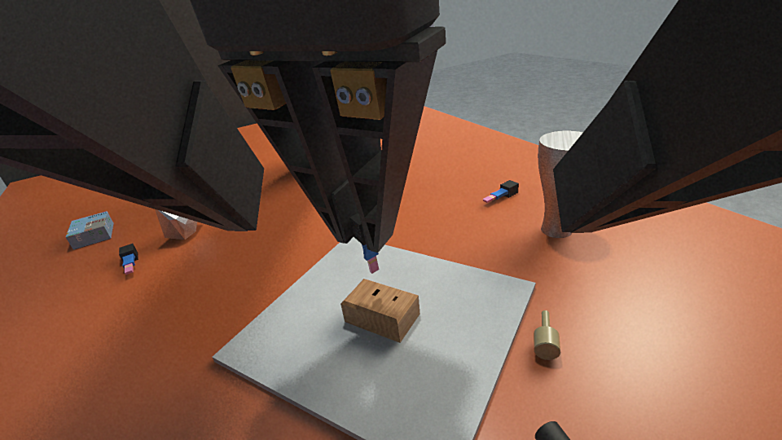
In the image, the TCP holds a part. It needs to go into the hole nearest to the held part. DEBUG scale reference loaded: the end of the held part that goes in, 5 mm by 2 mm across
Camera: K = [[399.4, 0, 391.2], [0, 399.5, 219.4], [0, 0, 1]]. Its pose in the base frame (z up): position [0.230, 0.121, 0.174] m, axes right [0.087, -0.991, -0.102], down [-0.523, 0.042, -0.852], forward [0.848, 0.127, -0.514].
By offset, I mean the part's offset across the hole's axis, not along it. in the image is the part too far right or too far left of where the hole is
too far right
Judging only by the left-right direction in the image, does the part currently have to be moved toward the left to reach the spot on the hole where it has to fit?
Yes
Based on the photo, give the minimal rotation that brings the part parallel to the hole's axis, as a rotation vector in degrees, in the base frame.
[2, 5, 0]
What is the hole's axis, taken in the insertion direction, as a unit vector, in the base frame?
[0.00, 0.00, -1.00]
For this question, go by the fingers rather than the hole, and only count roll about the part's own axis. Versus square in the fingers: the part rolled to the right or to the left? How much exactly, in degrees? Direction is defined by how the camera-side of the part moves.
Hard to tell from this view: probably between 55 deg left and 14 deg left. A closer look or another angle would help.
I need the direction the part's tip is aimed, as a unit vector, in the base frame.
[0.09, -0.03, -1.00]
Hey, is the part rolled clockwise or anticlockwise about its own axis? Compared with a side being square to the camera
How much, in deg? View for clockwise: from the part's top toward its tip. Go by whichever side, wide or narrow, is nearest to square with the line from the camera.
Can't tell exactly from this view: probably between 6 deg clockwise and 35 deg anticlockwise. I'd look again from closer, or from another side.
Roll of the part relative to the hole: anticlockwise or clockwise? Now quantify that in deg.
Can't tell exactly from this view: probably between 34 deg clockwise and 7 deg anticlockwise. A closer look or another angle would help.
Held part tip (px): (374, 270)
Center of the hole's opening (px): (376, 292)
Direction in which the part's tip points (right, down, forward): [0.14, 0.80, 0.59]
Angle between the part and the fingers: 0 deg
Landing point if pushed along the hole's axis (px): (378, 293)
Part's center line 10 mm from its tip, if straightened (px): (372, 256)
